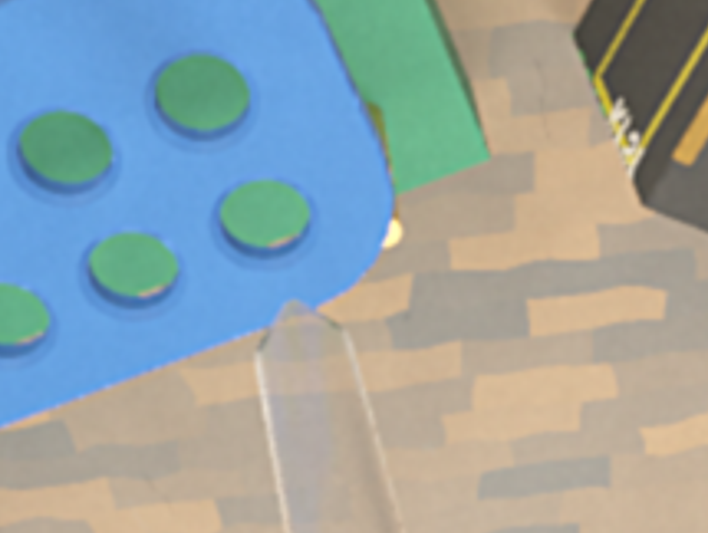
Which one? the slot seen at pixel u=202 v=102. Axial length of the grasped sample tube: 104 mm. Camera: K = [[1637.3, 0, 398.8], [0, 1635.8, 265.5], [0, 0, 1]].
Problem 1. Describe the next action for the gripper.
Tilt the grasped sample tube's back end 6° to the left, pivoting on its tip. Move the grasped sample tube 12.8 mm to the left and 13.5 mm nearer to the camera. Then push it straight in.
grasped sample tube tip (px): (293, 309)
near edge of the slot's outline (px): (202, 58)
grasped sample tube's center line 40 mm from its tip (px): (338, 504)
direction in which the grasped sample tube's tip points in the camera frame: [-0.17, -0.50, 0.85]
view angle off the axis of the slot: 25°
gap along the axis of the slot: 33.1 mm
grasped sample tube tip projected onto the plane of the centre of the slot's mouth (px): (290, 188)
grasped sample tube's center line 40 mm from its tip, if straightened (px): (300, 508)
